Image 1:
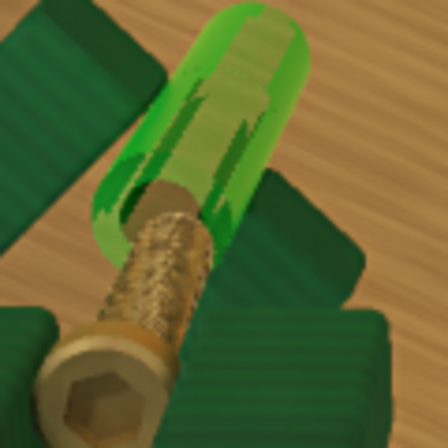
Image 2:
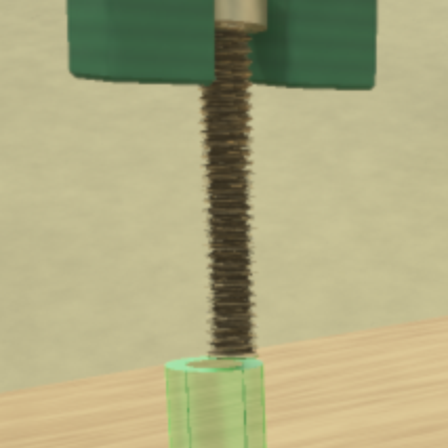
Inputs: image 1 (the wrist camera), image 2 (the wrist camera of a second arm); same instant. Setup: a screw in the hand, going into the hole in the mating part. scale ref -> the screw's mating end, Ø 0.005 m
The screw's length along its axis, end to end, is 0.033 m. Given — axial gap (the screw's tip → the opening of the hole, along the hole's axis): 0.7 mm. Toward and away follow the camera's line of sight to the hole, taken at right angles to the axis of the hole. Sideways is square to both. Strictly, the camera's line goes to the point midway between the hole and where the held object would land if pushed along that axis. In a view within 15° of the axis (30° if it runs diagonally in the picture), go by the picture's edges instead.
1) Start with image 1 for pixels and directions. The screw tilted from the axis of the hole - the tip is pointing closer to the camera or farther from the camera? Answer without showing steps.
farther
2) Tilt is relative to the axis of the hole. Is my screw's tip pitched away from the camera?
Yes.
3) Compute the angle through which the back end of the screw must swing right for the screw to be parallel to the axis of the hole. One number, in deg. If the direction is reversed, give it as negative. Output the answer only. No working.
-1.1
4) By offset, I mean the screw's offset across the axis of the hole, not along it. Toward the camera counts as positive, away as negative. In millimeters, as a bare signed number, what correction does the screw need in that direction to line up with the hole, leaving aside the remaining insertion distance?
1.0
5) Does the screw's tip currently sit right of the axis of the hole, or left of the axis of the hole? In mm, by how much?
1.7 mm right
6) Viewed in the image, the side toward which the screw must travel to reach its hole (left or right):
Left
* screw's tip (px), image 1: (176, 247)
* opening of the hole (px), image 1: (161, 219)
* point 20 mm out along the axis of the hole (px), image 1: (99, 328)
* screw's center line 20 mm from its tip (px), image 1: (136, 338)
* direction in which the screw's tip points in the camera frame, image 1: [-0.07, -0.28, 0.96]
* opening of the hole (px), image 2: (214, 363)
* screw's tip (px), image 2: (233, 357)
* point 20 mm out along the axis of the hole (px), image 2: (204, 141)
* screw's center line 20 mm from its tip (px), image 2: (226, 135)
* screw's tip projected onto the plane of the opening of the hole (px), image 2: (233, 364)
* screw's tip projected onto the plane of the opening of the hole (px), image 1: (178, 244)
